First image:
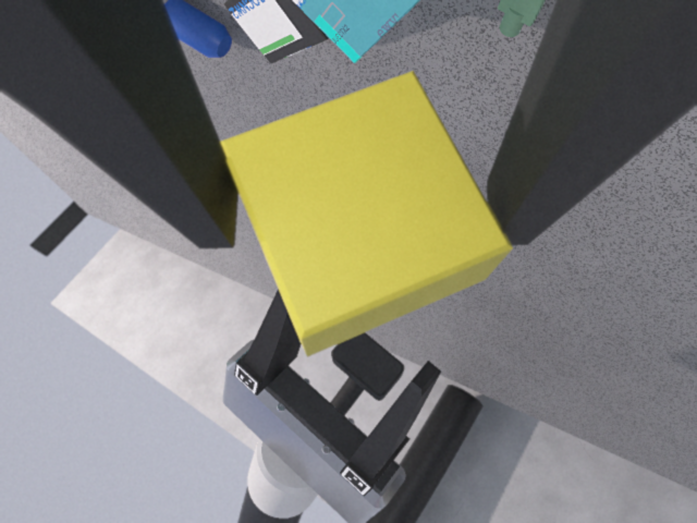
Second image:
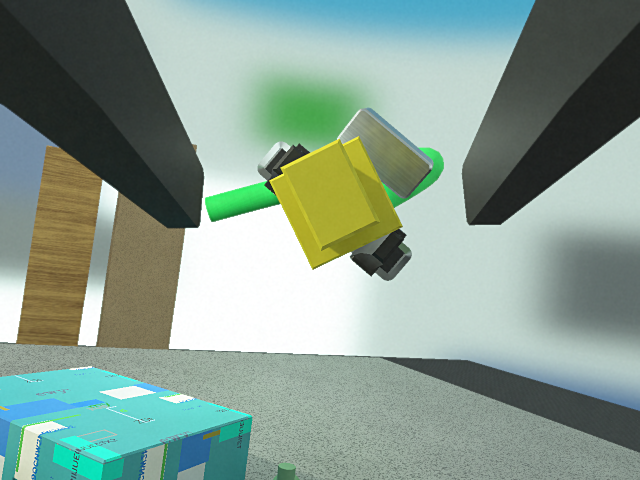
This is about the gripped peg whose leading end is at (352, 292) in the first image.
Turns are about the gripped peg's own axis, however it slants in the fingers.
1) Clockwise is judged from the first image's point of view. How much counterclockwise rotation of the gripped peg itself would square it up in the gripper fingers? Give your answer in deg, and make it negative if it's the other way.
-24

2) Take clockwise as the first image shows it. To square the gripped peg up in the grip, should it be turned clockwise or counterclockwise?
Clockwise

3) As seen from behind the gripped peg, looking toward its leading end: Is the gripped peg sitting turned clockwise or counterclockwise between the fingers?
Counterclockwise

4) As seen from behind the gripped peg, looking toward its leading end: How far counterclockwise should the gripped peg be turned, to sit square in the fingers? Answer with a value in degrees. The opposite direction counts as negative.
-24
